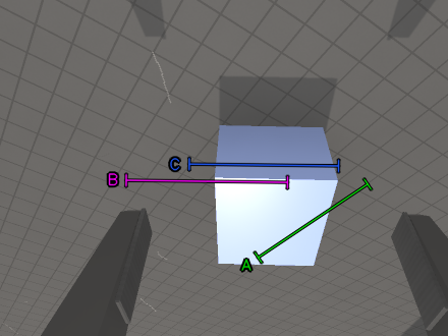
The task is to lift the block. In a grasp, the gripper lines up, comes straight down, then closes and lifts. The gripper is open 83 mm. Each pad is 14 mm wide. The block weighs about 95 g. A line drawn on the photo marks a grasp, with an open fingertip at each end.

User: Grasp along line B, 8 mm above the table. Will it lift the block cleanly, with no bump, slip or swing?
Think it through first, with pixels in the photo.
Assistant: Open fingertips: [126, 180] and [287, 182]
Way in: a finger hits the block at [293, 232].
Answer: No
